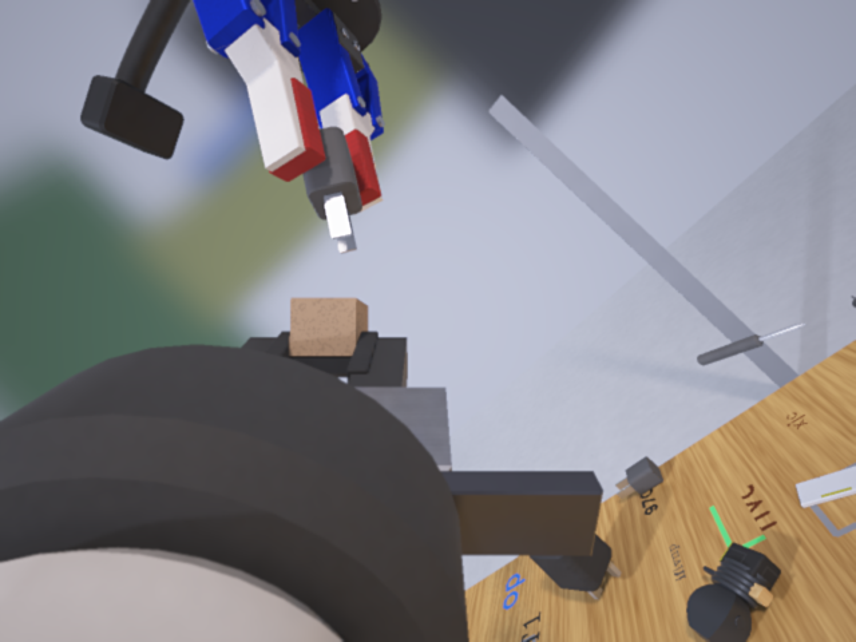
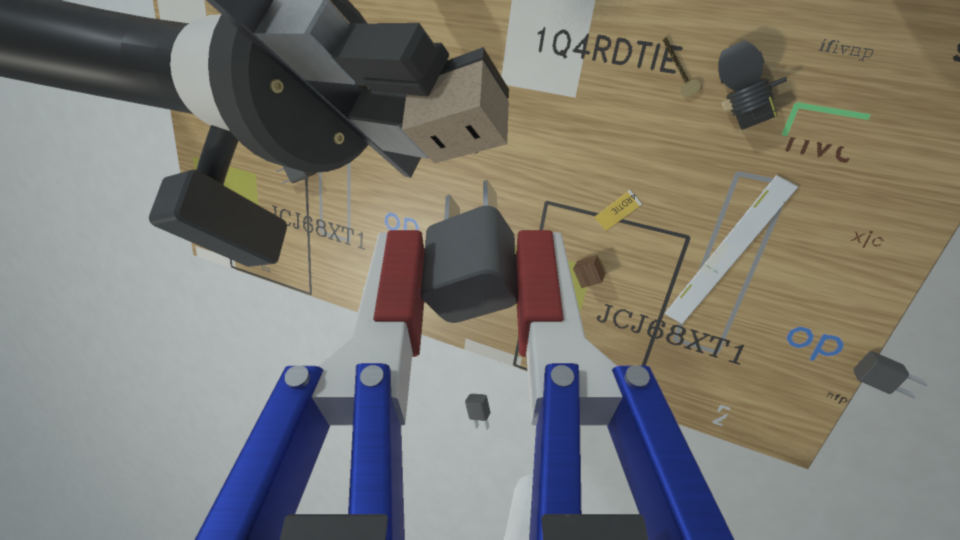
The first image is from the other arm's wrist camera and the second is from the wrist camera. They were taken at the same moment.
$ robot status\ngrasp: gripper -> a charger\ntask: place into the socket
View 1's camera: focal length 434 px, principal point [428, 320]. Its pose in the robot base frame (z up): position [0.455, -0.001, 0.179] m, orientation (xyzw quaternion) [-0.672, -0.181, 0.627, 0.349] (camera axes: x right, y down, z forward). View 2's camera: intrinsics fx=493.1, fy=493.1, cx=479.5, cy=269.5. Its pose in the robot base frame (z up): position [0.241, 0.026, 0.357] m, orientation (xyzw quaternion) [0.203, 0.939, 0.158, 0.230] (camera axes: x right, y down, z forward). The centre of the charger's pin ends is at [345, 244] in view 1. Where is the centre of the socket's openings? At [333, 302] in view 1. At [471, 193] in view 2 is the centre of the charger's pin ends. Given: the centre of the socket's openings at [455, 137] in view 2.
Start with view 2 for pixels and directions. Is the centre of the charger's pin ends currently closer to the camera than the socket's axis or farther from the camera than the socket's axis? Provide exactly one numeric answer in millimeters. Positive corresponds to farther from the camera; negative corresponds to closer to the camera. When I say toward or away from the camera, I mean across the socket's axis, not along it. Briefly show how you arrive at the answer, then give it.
View 2: tip at [471, 193], socket at [455, 137]
View 1: tip at [345, 244], socket at [333, 302]
Let g be the gap along the axis, d the offset away from view 2's camera, and s the offset to the right in view 2
s ≈ 6.2 mm
In view 2 it looks 16.0 mm out along the axis: 0.8 g + 0.6 d - 0.01 s = 16.0
In view 1 it looks 3.9 mm across the axis (right is positive): 0.73 d + 0.69 s = 3.9
Solving: g = 20.5 mm, d = -0.5 mm
=> -0.5
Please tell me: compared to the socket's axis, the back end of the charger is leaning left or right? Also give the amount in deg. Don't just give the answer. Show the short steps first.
Tip at [471, 193]
30 mm back along its center line: [469, 270]
If it were straight, that would be at [465, 286]
The difference has a component of 2.8 px right
At about 3.68 px/mm, that's 2.8 / 3.68 = 0.8 mm
Its back end leans asin(0.8 / 30) = 2° that way, so its tip points left
=> right, 2 degrees
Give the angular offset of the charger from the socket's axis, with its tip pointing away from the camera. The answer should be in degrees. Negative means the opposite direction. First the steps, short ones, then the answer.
If it were straight, the charger would be seen about 59° from end-on
It's seen about 42° from end-on
Its back end leans 59 - 42 = 17° closer to the camera, so its tip points farther from the camera
=> +17
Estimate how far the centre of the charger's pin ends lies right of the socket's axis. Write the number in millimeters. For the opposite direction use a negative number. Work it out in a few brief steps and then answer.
Tip at [471, 193], socket at [455, 137]
Gap along the axis ≈ 20.6 mm
Pushed straight in, it lands at [474, 137]
Its miss has a component of 19.6 px right
Scale that way ≈ 3.14 px/mm
Offset = 19.6 / 3.14 = 6.2 mm
=> +6.2
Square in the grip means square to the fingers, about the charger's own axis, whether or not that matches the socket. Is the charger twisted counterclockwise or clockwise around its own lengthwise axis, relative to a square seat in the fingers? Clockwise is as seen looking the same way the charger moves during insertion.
counterclockwise
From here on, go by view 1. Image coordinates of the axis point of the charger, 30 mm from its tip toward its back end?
[329, 170]
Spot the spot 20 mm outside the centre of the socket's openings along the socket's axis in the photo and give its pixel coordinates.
[334, 242]
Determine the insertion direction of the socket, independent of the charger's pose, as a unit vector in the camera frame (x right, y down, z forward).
[0.00, 1.00, -0.06]
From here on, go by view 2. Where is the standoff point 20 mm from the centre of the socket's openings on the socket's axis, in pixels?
[450, 191]
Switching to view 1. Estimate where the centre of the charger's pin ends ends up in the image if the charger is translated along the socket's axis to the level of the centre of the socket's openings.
[344, 303]
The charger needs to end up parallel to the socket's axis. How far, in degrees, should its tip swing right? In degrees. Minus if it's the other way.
-11
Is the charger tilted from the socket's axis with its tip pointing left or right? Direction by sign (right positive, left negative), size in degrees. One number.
+11
